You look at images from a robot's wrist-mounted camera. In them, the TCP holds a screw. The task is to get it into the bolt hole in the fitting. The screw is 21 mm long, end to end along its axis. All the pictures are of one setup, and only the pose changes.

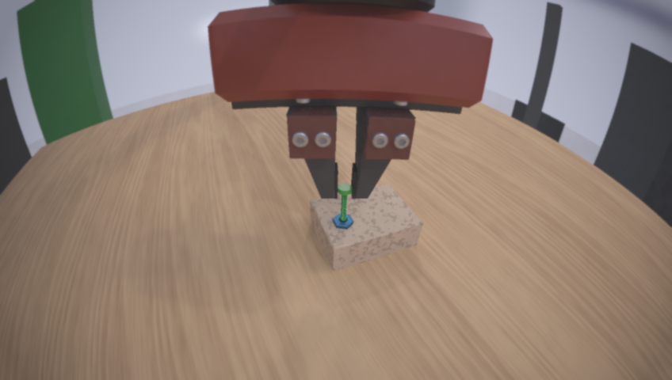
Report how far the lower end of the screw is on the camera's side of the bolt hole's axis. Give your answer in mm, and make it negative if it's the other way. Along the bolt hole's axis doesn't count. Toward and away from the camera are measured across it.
0.0
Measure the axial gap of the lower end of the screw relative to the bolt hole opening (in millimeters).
0.2 mm

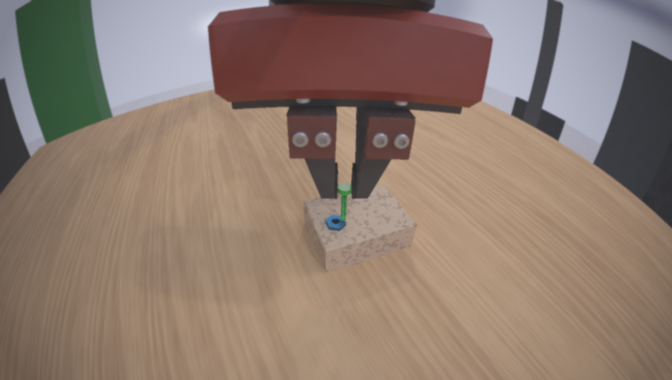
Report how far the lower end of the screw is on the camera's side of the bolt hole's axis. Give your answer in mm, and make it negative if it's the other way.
-1.4
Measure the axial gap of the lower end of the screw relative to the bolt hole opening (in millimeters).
0.2 mm

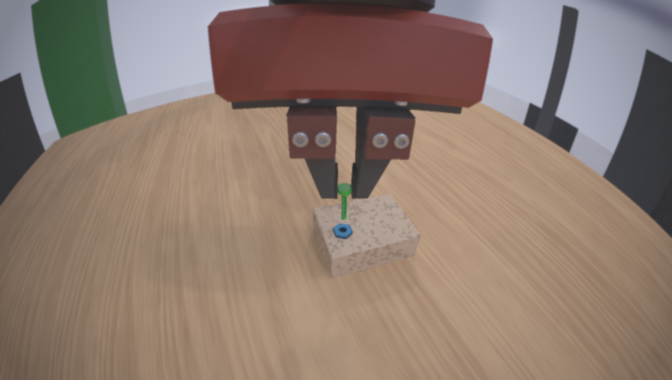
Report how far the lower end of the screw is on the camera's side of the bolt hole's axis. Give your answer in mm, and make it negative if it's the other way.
-0.3
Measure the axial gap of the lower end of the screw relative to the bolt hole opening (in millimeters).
8.1 mm

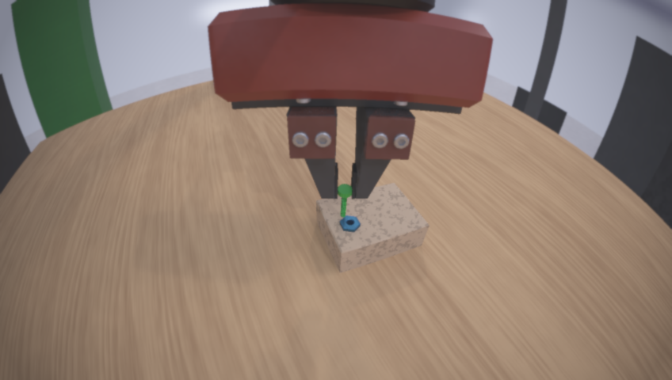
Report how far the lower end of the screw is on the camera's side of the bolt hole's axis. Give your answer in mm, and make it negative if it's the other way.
-3.7
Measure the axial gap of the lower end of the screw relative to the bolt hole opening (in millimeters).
0.7 mm

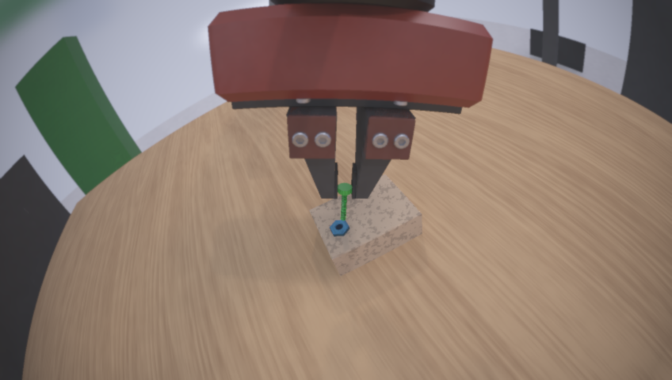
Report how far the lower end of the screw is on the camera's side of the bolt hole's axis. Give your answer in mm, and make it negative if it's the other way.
0.0
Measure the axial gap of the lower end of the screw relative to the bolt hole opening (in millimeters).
4.3 mm

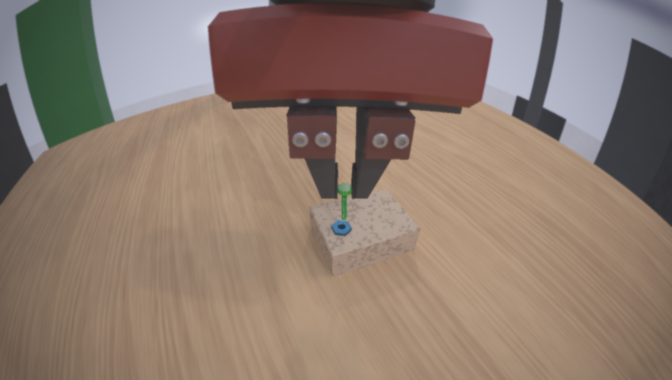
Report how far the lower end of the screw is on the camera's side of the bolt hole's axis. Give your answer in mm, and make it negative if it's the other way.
-0.7
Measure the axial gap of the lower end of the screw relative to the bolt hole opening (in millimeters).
5.1 mm

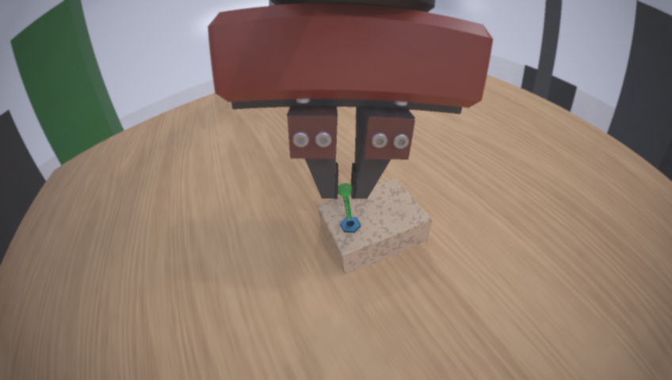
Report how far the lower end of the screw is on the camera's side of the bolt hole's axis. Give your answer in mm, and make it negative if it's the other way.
-3.0
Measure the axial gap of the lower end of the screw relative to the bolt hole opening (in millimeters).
1.1 mm

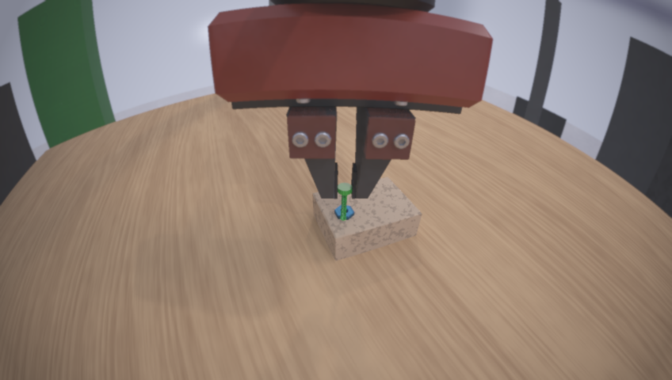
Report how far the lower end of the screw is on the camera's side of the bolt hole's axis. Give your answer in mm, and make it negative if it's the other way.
7.4
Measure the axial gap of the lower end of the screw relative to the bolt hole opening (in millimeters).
0.2 mm
